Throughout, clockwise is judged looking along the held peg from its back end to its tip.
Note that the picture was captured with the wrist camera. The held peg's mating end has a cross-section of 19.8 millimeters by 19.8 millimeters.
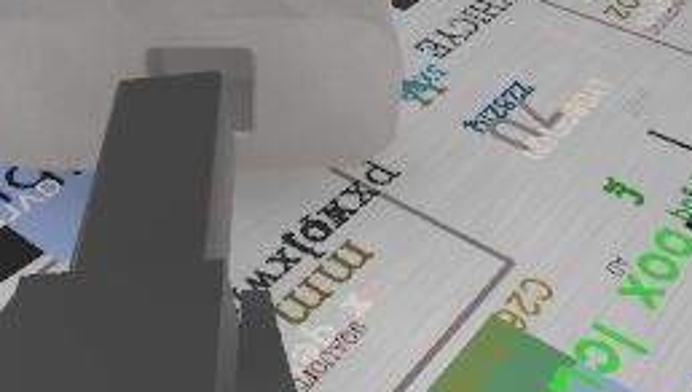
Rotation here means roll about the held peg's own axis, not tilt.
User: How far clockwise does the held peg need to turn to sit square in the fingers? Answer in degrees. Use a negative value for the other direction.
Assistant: 7

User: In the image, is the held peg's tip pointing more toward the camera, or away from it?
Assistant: away
